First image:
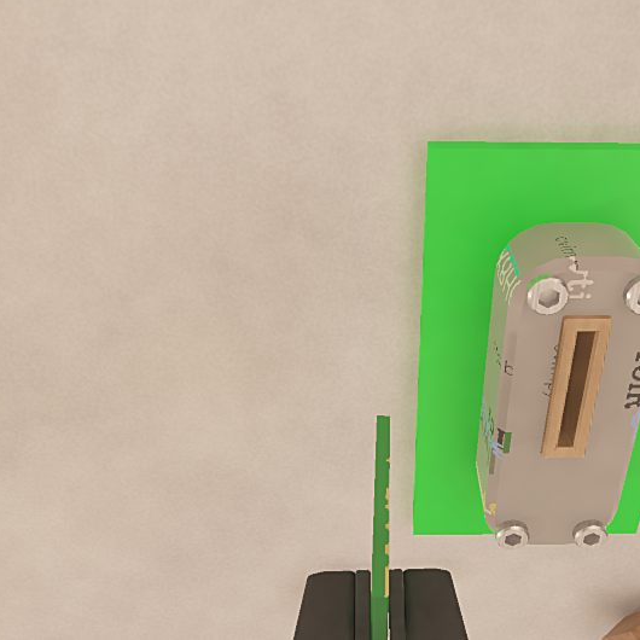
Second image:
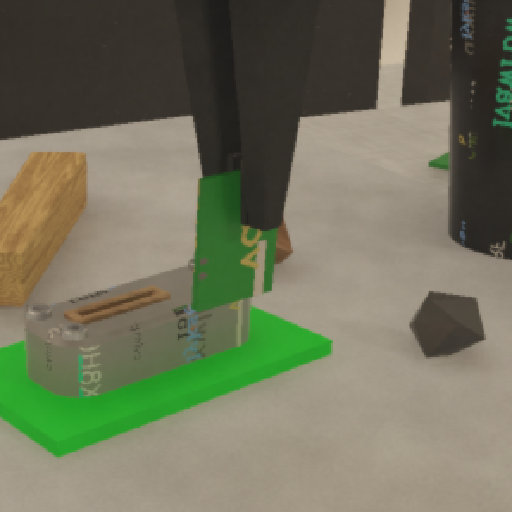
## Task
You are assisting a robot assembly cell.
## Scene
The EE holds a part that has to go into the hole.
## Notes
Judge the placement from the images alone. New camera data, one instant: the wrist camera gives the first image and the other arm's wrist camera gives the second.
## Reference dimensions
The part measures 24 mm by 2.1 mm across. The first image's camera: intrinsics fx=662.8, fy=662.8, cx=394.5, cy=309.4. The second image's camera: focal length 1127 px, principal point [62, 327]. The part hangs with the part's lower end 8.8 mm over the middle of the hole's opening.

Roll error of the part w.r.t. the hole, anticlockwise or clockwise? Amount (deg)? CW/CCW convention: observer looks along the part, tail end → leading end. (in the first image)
Clockwise, 0.3°
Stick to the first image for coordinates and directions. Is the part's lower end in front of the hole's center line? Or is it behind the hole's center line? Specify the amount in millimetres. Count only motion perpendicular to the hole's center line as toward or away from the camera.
Behind, 1.3 mm
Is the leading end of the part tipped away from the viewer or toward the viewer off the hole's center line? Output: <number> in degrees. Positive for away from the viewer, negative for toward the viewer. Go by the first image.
-1.2
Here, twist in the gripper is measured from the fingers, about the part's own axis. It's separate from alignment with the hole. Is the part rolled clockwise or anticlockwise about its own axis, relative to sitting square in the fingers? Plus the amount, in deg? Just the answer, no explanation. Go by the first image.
Clockwise, 1.1°
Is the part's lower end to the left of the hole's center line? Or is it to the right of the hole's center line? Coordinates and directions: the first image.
Left
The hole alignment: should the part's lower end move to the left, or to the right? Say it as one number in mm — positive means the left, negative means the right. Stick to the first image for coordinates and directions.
-34.5
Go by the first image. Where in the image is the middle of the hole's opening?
[575, 394]
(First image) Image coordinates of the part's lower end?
[382, 470]
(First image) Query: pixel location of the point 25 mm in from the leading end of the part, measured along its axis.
[380, 605]
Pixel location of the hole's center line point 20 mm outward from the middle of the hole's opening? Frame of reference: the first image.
[610, 477]
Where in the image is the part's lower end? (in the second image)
[232, 300]
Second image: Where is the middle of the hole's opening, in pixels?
[118, 302]
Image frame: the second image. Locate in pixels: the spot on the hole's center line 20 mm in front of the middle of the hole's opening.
[117, 229]
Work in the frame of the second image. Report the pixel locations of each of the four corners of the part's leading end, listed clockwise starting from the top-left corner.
[191, 310], [266, 288], [272, 291], [197, 313]
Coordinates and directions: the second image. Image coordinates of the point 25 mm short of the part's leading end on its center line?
[239, 200]
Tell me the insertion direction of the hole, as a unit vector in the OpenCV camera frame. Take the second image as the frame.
[0.03, 0.91, 0.40]
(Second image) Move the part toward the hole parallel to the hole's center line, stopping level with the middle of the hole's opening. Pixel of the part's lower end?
[231, 334]
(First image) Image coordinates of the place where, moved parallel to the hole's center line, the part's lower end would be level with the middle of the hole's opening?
[382, 435]
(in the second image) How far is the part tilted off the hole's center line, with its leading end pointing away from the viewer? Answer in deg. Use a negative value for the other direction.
-0.2
